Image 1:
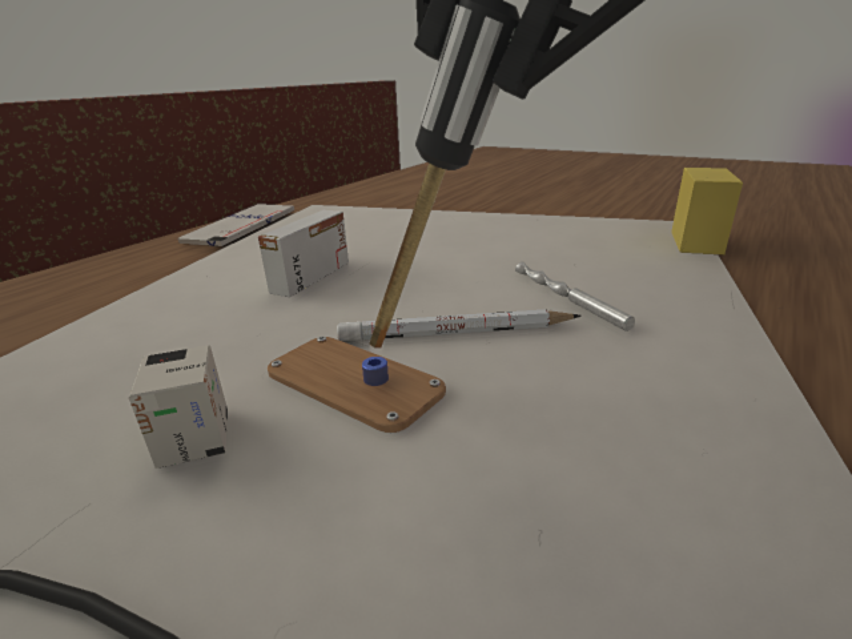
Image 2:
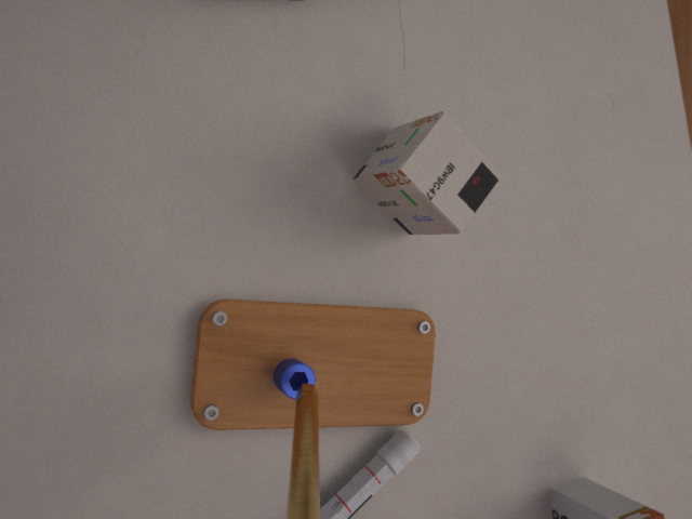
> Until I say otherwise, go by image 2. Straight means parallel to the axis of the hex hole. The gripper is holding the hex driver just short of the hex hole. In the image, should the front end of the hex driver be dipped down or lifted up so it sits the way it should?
down

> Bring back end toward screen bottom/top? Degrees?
Toward screen top, 6°

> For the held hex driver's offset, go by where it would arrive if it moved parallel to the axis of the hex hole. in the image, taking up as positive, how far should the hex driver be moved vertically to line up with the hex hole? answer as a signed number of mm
+1.4 mm

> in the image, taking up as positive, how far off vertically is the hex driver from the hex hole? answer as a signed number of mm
-1.4 mm

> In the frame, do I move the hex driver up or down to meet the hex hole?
up

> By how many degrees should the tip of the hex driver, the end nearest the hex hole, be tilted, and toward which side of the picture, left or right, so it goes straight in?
21° to the left
